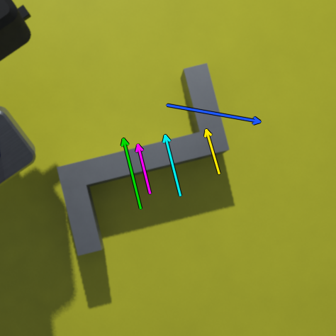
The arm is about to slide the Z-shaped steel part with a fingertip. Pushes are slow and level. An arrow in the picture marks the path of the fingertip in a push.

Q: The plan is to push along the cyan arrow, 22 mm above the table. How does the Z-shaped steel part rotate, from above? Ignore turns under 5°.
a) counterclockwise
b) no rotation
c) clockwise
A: a

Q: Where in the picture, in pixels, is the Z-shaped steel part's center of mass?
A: (142, 160)

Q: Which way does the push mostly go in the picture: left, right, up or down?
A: up
